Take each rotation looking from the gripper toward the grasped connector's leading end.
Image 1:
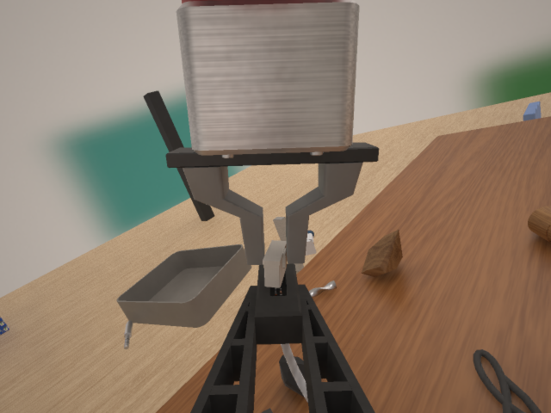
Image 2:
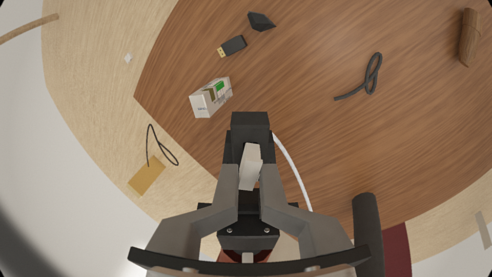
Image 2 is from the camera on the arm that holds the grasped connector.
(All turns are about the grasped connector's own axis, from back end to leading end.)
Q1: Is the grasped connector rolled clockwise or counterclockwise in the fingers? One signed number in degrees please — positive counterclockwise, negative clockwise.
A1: -11

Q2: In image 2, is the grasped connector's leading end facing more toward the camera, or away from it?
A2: Away

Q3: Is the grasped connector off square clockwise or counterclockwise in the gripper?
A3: Clockwise

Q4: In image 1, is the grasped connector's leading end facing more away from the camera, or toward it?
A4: Away
